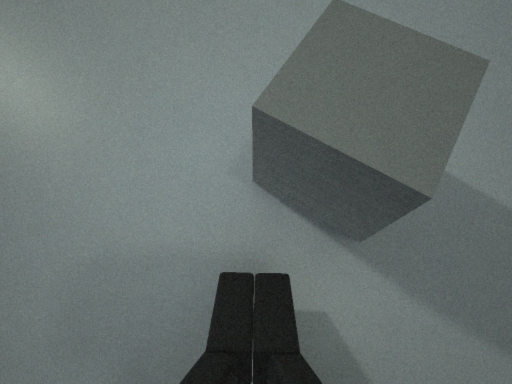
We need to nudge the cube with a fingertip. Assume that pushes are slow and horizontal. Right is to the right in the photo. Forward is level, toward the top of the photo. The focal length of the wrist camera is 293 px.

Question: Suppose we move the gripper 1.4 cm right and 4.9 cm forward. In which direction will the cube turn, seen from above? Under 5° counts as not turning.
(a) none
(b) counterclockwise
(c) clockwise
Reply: c
